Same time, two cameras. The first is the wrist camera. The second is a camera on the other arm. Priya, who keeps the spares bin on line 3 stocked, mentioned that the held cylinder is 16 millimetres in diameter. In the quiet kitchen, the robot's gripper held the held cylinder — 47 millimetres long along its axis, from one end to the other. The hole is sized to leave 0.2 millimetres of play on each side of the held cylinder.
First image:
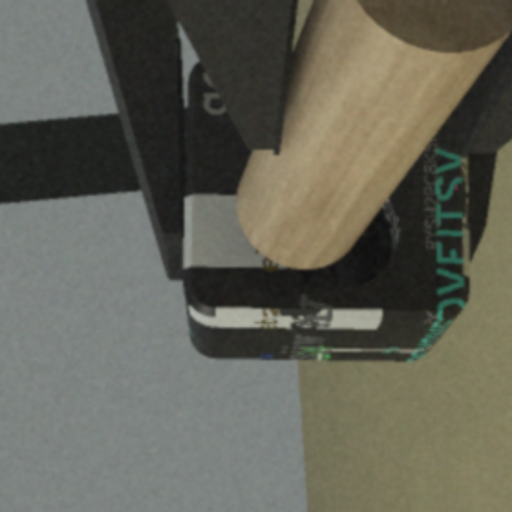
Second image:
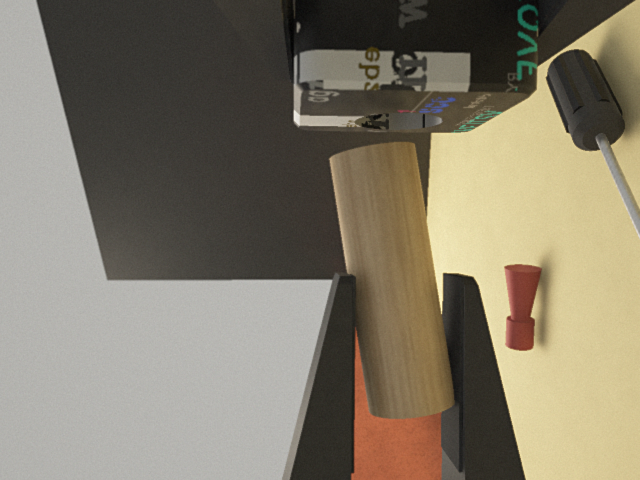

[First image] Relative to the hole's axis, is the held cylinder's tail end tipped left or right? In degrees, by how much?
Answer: Right, 8°
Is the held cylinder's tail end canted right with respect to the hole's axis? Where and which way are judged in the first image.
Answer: Yes
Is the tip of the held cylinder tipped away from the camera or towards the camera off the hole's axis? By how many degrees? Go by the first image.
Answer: Towards, 5°
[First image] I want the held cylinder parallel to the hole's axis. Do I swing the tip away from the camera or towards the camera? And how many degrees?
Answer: Away, 5°
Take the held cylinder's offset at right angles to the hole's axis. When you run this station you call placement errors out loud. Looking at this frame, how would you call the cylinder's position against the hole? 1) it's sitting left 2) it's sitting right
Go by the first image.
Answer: 1
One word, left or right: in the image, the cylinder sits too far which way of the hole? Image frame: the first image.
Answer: left
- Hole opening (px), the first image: (335, 228)
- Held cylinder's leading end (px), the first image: (300, 207)
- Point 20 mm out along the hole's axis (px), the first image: (354, 163)
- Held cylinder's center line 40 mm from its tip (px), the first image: (407, 15)
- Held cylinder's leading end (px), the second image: (371, 152)
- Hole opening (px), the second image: (398, 122)
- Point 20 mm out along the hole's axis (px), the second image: (396, 228)
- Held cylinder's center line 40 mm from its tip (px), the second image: (405, 365)
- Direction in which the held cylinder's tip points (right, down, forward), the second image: [-0.15, -0.99, 0.02]
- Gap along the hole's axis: 5.8 mm
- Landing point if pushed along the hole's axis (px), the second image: (372, 121)
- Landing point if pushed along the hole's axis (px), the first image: (297, 224)
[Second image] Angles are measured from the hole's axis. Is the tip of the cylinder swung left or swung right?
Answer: It's swung left.
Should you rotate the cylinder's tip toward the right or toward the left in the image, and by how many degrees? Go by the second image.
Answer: Toward the right, 9°
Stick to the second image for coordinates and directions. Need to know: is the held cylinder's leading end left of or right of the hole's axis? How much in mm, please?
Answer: Left, 4.8 mm
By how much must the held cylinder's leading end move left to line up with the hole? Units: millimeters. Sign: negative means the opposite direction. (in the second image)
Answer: -4.8
